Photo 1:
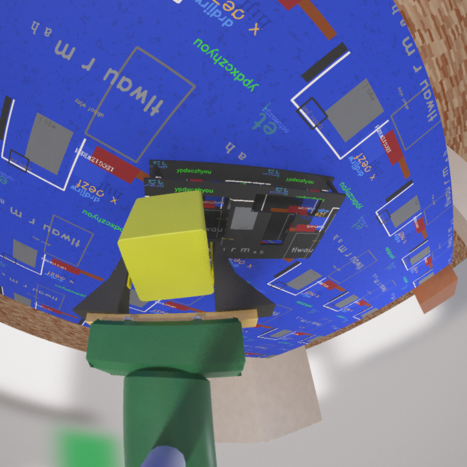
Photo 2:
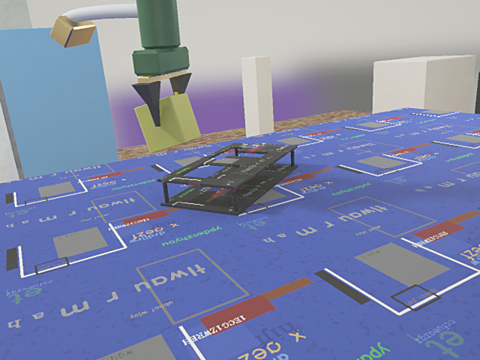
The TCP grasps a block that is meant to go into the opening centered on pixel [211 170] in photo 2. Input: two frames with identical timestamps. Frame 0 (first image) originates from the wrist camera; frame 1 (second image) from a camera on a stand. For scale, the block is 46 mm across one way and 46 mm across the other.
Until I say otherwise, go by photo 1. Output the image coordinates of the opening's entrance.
(199, 219)
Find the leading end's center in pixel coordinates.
(173, 223)
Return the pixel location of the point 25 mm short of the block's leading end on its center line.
(170, 243)
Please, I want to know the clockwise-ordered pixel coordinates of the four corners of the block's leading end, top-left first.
(135, 198), (200, 190), (207, 245), (149, 252)
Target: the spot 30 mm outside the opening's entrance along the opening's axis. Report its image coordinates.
(200, 245)
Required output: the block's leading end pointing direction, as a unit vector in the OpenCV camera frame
[-0.16, -0.53, 0.83]
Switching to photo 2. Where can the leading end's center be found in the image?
(176, 144)
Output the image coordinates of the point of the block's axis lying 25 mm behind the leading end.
(169, 123)
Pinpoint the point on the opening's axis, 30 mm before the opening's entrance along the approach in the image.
(208, 145)
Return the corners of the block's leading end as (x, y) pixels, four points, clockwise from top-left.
(149, 153), (168, 145), (201, 135), (185, 142)
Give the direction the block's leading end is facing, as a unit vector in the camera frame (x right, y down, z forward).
[0.30, 0.94, 0.18]
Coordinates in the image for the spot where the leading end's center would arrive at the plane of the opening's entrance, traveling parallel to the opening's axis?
(179, 173)
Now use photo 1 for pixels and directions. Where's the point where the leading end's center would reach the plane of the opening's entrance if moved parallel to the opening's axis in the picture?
(175, 193)
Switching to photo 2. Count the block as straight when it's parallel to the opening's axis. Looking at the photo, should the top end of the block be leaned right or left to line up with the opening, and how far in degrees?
Right, 12°
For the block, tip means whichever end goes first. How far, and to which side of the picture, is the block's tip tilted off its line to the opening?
12° to the right
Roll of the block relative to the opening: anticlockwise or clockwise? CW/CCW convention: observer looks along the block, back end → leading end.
anticlockwise
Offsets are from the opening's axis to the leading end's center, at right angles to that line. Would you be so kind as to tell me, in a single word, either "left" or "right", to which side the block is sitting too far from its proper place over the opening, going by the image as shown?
left
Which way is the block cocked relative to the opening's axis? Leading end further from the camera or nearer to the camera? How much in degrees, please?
9° nearer
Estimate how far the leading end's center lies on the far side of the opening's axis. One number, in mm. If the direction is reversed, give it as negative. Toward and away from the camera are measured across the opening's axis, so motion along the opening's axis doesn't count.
-1.3
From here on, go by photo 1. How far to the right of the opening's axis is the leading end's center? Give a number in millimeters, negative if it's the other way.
-20.9
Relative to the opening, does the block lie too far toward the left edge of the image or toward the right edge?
It lies too far toward the left edge.
